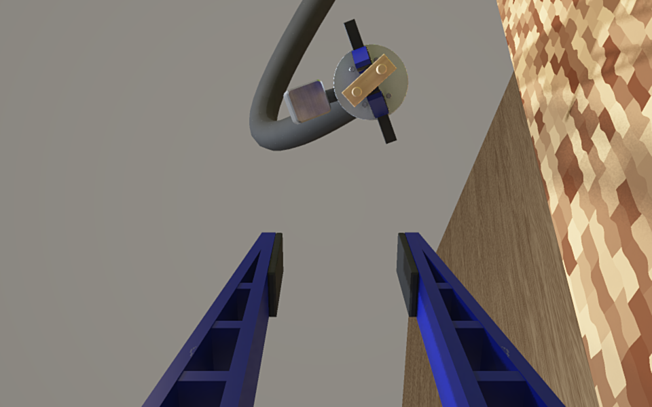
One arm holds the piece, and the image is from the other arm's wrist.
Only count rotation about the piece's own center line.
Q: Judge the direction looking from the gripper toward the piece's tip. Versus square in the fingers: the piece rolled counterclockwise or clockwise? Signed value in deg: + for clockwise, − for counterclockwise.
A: 22
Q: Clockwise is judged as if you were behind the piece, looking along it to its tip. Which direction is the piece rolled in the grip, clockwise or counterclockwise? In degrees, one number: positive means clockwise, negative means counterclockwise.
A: 22
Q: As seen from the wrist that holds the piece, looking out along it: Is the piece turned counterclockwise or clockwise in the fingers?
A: Clockwise
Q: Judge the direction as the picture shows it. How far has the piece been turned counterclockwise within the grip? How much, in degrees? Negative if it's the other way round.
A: 22
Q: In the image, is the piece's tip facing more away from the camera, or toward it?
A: Toward
